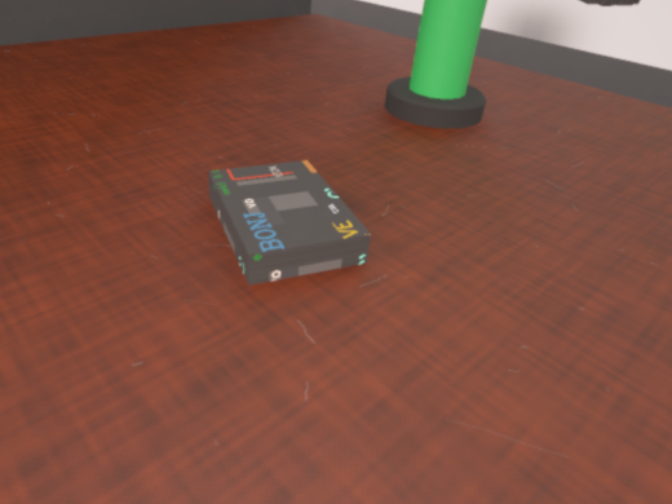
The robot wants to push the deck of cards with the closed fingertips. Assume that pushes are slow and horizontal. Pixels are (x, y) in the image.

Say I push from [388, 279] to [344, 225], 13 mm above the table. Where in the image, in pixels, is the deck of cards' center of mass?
[282, 213]

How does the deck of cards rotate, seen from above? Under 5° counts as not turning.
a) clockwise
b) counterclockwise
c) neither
b
